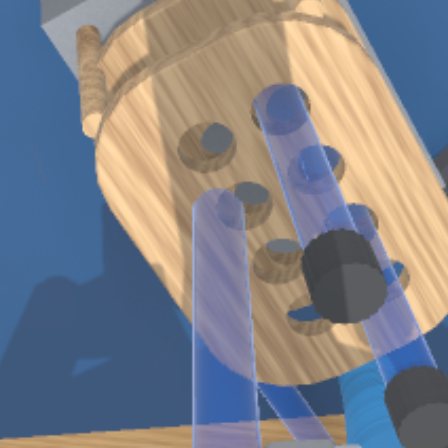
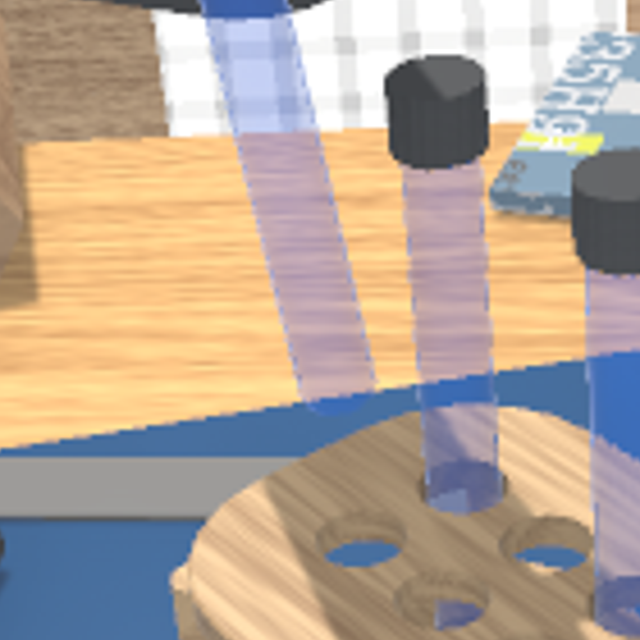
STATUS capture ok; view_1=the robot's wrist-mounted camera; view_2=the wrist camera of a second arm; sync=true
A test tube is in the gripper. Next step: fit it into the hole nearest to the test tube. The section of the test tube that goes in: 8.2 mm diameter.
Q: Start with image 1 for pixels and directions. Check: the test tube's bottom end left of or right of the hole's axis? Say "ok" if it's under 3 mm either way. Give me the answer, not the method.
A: ok

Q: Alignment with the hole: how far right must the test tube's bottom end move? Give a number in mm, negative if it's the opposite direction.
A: 0.7

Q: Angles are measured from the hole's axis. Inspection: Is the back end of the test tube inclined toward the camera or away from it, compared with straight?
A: The back end is inclined 2.3° toward the camera.

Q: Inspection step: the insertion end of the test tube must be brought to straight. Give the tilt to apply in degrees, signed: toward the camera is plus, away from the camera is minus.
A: 2.3°

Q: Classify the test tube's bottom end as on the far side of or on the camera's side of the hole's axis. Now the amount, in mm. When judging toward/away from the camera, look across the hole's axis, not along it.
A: Camera's side, 0.2 mm

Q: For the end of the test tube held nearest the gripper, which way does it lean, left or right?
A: left
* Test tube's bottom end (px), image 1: [218, 208]
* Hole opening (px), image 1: [207, 147]
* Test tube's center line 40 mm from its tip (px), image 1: [224, 377]
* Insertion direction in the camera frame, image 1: [-0.05, -0.46, 0.89]
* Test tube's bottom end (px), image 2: [340, 395]
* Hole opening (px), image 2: [361, 538]
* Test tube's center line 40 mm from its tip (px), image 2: [258, 59]
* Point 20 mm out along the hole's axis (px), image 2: [346, 386]
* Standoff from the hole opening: 19.0 mm
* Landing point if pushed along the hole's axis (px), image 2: [354, 538]
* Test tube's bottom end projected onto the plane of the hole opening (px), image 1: [203, 147]
